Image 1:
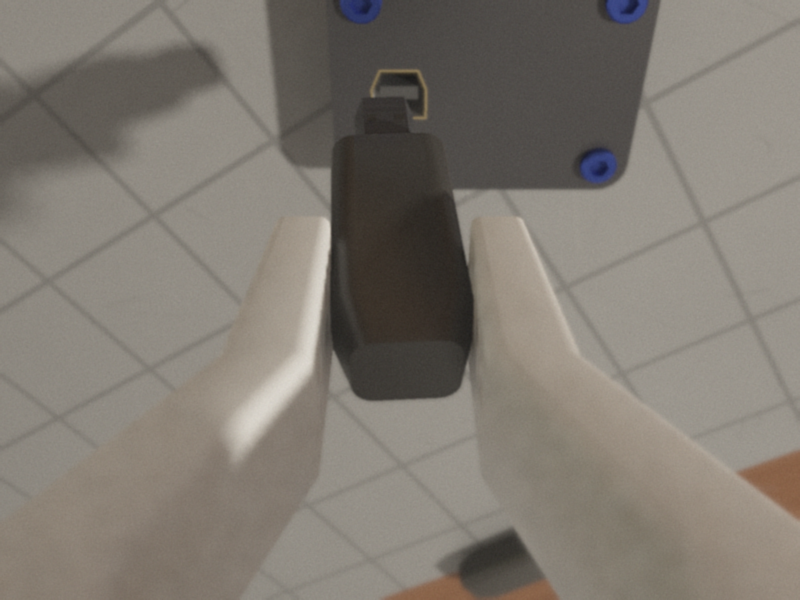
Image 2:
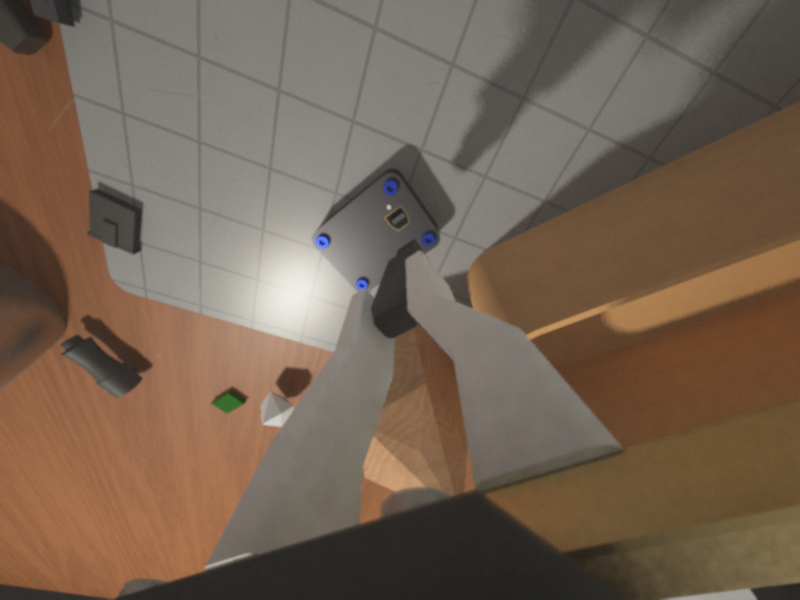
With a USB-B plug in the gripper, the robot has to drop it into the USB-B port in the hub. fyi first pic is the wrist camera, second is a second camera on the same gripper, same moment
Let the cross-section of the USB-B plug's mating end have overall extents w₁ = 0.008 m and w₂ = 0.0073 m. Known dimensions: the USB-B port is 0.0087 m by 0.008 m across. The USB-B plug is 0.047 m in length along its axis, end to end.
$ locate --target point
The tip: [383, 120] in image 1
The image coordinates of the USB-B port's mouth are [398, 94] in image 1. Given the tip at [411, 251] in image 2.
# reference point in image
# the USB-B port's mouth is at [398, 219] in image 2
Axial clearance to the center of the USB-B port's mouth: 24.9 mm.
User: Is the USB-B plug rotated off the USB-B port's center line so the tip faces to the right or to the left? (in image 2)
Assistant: Right
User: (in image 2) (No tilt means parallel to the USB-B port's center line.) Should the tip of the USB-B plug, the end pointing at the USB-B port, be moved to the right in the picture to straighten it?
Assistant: No
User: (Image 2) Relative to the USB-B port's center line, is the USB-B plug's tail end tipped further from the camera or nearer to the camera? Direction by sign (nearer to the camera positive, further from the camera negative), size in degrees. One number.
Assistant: 0
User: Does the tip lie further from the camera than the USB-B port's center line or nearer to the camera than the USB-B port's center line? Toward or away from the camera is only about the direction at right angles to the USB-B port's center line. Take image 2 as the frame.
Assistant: Further
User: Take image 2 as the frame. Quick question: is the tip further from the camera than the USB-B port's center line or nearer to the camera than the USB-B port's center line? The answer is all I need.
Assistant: Further
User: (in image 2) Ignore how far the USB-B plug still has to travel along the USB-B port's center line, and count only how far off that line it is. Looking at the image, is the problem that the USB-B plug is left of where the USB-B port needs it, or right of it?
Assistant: It's right of it.
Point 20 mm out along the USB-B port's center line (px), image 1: [398, 152]
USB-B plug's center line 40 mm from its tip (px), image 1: [402, 322]
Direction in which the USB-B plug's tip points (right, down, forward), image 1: [-0.06, -0.67, 0.74]
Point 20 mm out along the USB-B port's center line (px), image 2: [396, 234]
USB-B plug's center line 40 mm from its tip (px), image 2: [398, 307]
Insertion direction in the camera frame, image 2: [0.04, -0.53, 0.84]
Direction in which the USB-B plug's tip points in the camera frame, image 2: [0.12, -0.52, 0.84]
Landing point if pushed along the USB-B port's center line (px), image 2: [411, 230]
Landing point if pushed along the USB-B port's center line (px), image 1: [386, 49]
